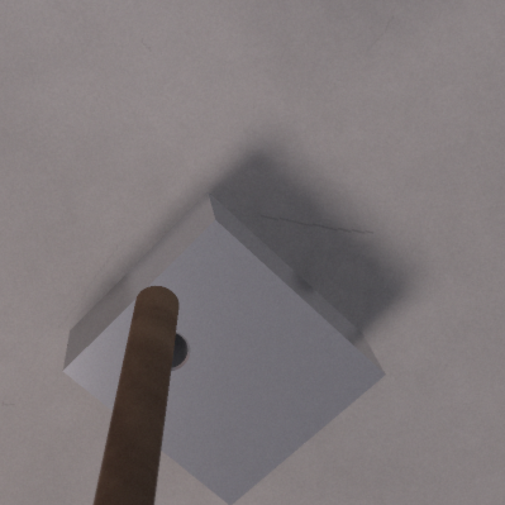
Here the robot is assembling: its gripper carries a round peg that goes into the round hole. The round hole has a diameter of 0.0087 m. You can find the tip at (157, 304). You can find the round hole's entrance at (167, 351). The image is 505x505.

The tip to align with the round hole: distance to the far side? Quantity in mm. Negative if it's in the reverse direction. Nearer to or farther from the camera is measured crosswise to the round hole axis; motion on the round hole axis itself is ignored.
+27.1

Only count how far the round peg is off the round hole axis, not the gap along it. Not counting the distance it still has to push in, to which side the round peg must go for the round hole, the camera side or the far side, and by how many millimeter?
To the far side, 27.1 mm.

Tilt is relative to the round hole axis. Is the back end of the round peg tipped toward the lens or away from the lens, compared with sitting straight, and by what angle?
Away from the lens, 9°

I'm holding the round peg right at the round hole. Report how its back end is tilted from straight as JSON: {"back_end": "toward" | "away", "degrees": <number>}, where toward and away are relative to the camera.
{"back_end": "away", "degrees": 9}

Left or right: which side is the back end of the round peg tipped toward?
Left

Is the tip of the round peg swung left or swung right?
It's swung right.
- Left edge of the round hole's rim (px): (146, 352)
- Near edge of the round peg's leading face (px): (155, 285)
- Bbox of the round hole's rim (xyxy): [146, 332, 187, 369]
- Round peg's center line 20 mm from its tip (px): (144, 382)
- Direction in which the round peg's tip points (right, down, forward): [0.13, -0.51, 0.85]
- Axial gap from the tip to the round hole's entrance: 37.4 mm
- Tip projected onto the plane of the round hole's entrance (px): (153, 228)
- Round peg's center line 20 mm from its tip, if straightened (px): (160, 363)
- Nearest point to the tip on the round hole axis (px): (174, 451)
